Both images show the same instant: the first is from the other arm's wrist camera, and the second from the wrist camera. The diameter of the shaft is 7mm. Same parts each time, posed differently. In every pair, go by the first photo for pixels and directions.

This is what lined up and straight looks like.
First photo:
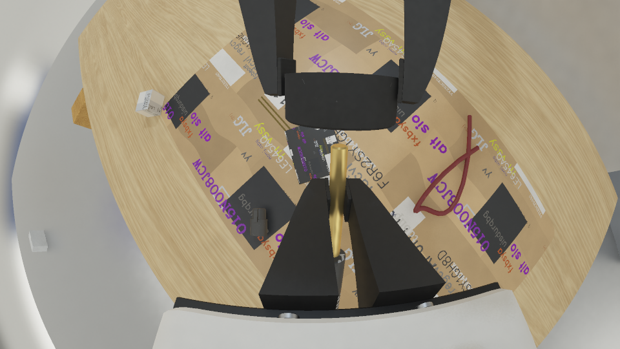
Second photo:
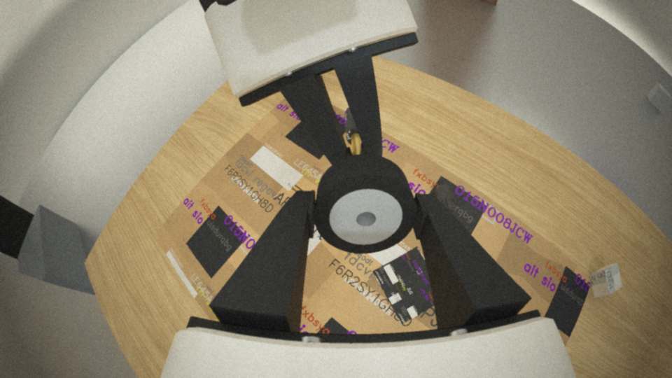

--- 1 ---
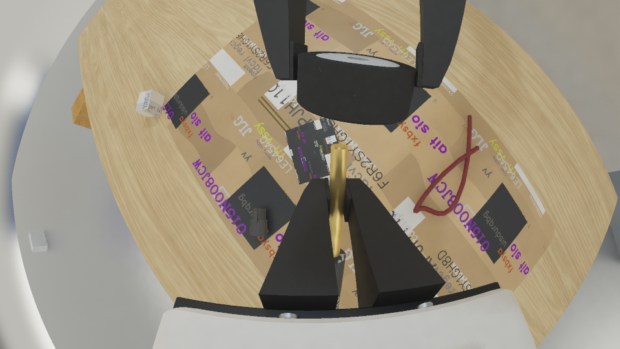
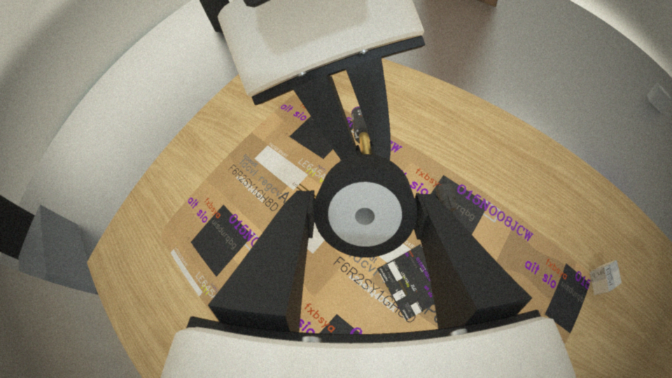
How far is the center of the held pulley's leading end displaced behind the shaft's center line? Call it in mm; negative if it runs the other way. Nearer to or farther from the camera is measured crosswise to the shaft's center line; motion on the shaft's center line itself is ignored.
-0.4
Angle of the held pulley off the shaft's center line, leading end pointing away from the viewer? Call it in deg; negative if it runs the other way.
12
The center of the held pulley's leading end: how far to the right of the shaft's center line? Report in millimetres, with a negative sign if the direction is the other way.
4.6
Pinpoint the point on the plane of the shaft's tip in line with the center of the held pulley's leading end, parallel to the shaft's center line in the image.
(350, 146)

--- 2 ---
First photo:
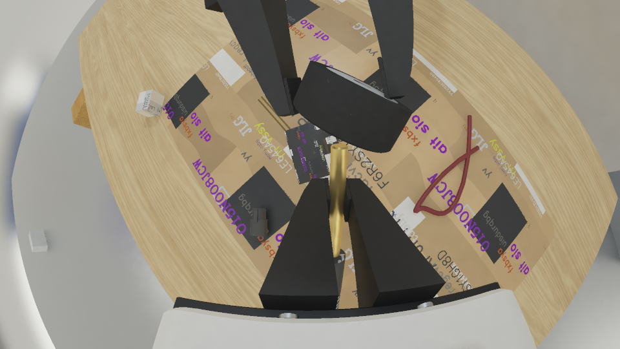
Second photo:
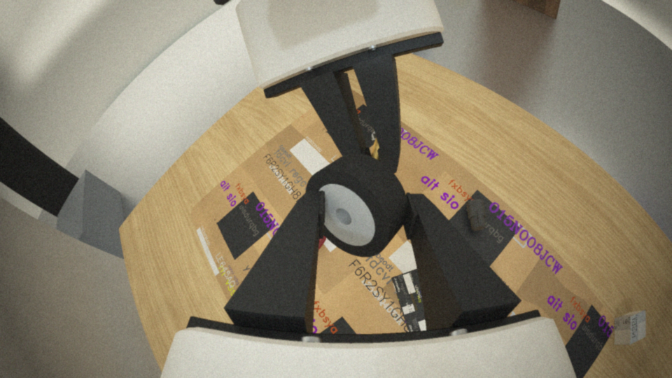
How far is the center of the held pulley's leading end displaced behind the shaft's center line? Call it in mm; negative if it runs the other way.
1.0
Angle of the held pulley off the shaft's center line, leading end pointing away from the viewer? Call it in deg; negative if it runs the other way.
5
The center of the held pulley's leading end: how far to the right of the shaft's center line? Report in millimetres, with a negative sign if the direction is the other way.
1.0
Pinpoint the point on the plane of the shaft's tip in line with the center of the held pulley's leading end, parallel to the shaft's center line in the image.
(342, 144)
